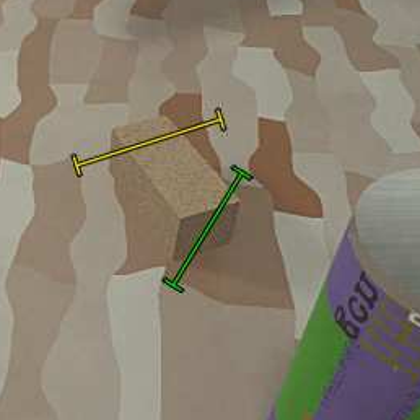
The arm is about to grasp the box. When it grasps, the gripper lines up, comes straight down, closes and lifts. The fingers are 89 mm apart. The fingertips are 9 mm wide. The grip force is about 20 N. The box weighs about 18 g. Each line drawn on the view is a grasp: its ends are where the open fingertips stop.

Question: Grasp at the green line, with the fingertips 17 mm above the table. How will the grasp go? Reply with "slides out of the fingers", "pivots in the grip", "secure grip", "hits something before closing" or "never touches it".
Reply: slides out of the fingers
